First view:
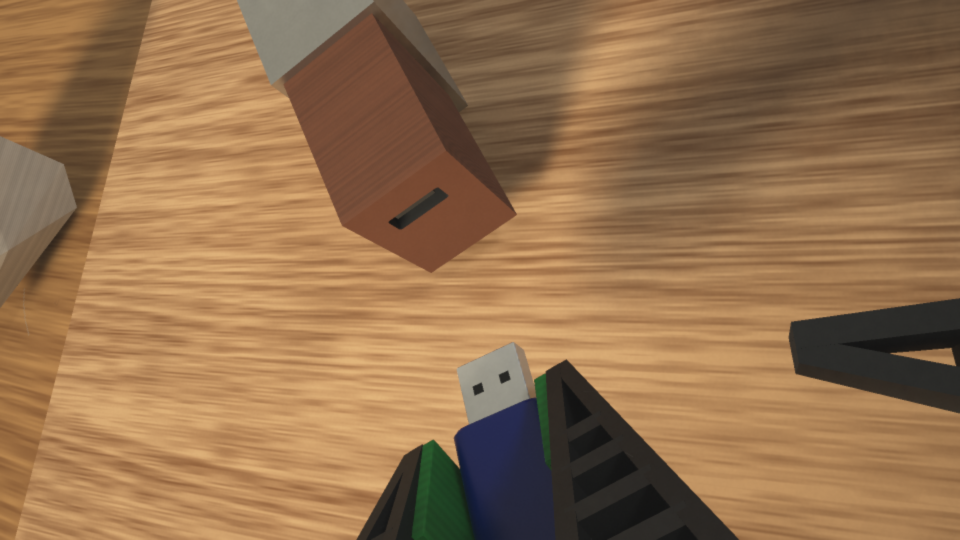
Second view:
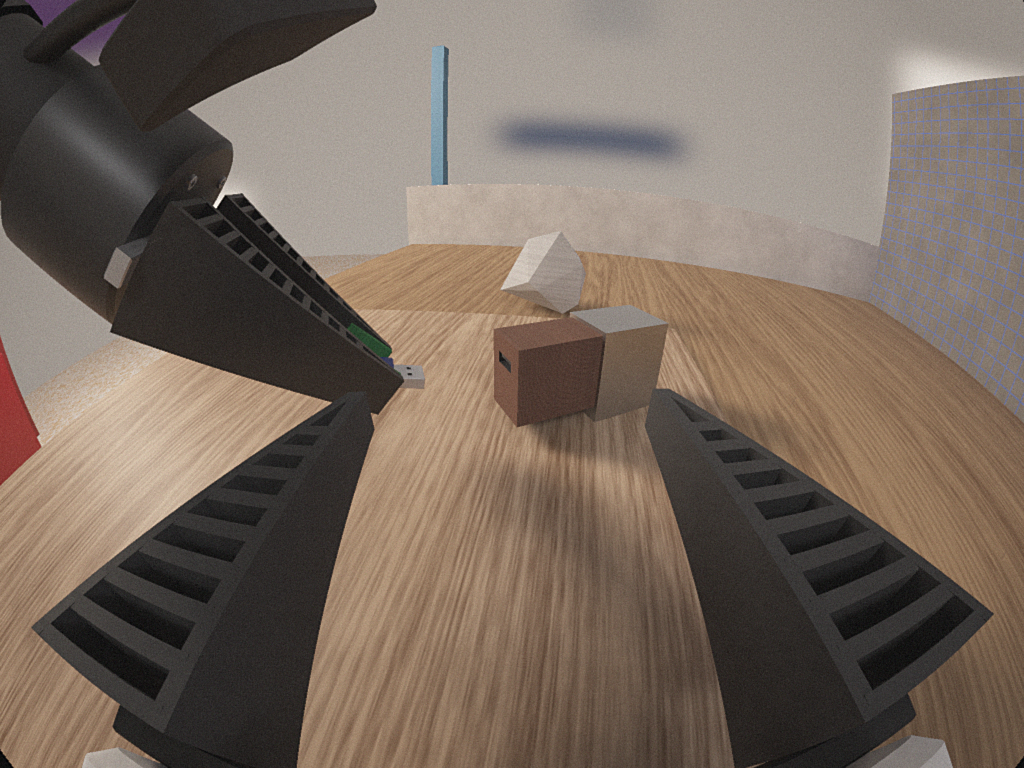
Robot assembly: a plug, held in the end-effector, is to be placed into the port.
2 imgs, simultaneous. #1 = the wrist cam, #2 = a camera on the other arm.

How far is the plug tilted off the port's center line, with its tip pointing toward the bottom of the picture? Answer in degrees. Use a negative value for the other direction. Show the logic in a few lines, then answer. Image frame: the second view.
Tip at (423, 377)
10 mm back along its center line: (398, 375)
If it were straight, that would be at (398, 381)
The difference has a component of 6.0 px toward the top of the picture
At about 2.57 px/mm, that's 6.0 / 2.57 = 2.3 mm
Its back end leans asin(2.3 / 10) = 13° that way, so its tip points toward the bottom of the picture
Answer: 13
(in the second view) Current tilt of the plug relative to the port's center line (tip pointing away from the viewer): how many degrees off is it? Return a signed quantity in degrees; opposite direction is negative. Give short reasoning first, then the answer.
If it were straight, the plug would be seen about 81° from end-on
It's seen about 82° from end-on
Its back end leans 82 - 81 = 1° away from the viewer, so its tip points toward the viewer
Answer: -1
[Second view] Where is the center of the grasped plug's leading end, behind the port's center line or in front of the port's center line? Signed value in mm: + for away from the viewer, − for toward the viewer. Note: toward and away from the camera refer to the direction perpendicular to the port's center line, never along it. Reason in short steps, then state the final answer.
The second view: tip at (423, 377), port at (504, 361)
The first view: tip at (489, 358), port at (418, 209)
Let g be the gap along the axis, d the offset away from the second view's camera, and s the offset downward in the second view
s ≈ -0.2 mm
In the second view it looks 32.8 mm out along the axis: 0.93 g + 0.36 d = 32.8
In the first view it looks -0.2 mm across the axis (right is positive): -0.7 d + 0.71 s = -0.2
Solving: g = 35.2 mm, d = 0.1 mm
Answer: 0.1
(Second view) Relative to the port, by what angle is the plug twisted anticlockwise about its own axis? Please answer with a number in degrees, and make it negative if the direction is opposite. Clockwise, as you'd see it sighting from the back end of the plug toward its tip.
0
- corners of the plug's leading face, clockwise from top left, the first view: (455, 367), (513, 340), (524, 349), (467, 375)
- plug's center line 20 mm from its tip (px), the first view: (517, 465)
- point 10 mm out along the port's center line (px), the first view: (437, 247)
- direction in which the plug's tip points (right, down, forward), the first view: [-0.22, -0.79, 0.57]
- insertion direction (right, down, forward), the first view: [-0.41, -0.80, 0.44]
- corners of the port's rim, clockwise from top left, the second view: (498, 350), (511, 362), (510, 373), (498, 361)
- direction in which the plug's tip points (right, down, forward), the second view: [0.93, 0.04, 0.37]
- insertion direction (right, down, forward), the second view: [0.91, -0.19, 0.38]
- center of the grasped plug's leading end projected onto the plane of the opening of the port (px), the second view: (504, 361)
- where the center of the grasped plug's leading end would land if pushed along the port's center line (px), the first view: (417, 209)
